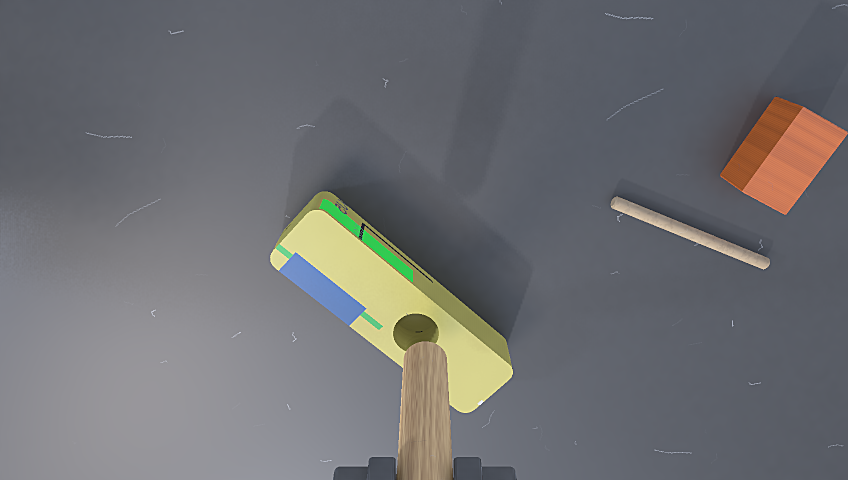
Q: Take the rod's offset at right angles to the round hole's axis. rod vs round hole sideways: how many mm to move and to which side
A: 3 mm, left

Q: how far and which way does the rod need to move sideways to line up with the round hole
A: 3 mm left

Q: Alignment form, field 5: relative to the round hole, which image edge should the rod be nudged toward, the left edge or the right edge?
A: Left edge

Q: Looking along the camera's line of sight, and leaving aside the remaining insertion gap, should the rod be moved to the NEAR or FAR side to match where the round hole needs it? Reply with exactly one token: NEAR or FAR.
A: NEAR
